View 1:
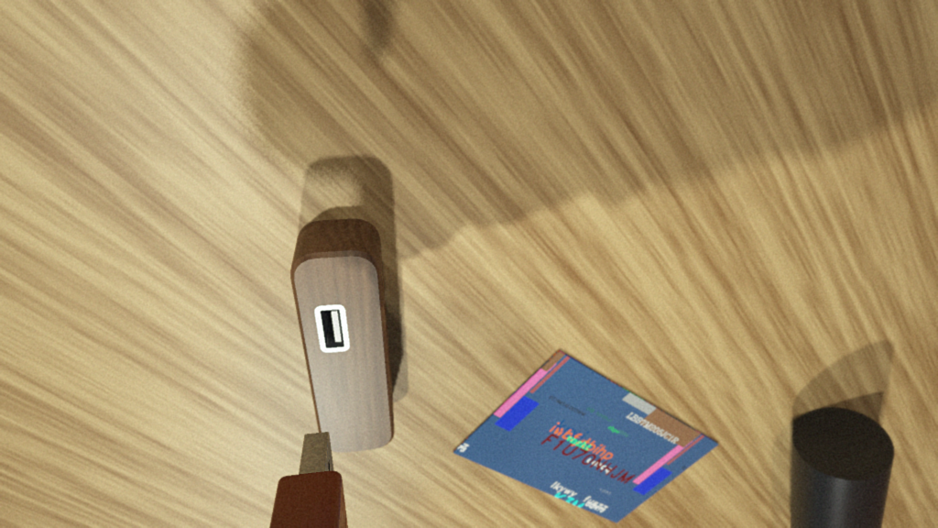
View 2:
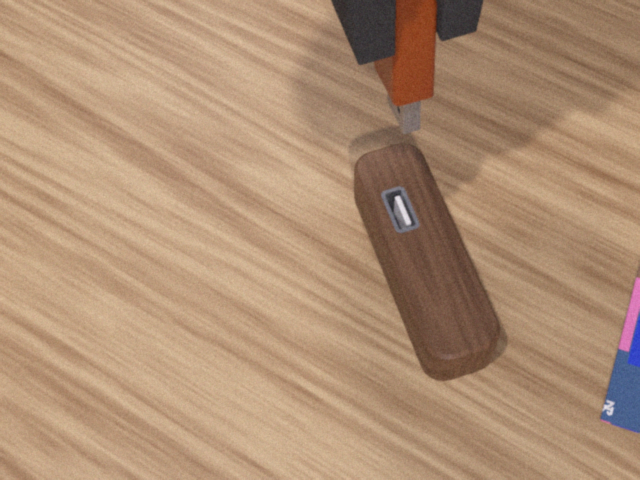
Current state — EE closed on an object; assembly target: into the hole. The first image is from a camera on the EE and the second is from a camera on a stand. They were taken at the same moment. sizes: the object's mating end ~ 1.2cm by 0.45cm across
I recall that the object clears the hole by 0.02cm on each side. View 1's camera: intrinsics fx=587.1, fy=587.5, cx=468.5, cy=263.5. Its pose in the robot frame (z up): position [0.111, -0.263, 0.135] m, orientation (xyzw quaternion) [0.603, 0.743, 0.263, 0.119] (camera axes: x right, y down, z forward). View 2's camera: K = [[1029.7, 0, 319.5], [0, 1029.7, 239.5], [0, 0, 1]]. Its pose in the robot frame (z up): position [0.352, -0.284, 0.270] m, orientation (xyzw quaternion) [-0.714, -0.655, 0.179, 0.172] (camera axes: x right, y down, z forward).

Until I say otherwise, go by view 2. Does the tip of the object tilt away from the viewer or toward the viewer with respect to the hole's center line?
Toward
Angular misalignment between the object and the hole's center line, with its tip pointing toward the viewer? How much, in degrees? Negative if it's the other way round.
8
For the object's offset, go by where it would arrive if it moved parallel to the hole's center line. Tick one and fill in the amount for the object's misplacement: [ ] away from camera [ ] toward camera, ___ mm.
Away from camera, 2 mm
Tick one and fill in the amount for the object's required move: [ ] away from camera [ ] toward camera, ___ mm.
Toward camera, 2 mm
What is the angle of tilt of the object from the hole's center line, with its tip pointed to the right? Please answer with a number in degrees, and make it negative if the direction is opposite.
3
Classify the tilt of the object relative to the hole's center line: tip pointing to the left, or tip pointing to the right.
Right
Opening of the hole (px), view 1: (332, 329)
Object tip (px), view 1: (320, 457)
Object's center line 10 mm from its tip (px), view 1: (315, 497)
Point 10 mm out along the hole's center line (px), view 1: (330, 355)
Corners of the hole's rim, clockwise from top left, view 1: (319, 309), (339, 308), (345, 347), (325, 348)
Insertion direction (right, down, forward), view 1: [-0.14, -0.54, 0.83]
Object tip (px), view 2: (403, 116)
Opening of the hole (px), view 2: (400, 209)
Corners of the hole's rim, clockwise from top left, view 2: (384, 194), (400, 189), (416, 225), (399, 230)
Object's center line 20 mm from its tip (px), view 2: (403, 56)
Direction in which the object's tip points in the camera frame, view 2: [0.06, 0.60, 0.80]
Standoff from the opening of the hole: 42 mm
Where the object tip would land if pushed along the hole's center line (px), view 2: (397, 201)
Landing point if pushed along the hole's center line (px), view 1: (332, 320)
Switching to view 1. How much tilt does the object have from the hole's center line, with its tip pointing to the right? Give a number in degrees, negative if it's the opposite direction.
1
